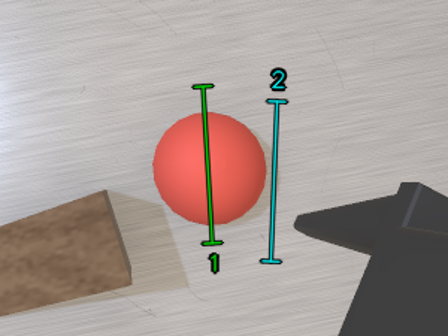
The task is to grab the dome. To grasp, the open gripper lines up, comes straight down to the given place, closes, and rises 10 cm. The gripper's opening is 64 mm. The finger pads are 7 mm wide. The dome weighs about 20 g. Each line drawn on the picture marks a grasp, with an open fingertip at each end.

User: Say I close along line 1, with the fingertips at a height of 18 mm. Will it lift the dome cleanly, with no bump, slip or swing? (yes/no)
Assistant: no
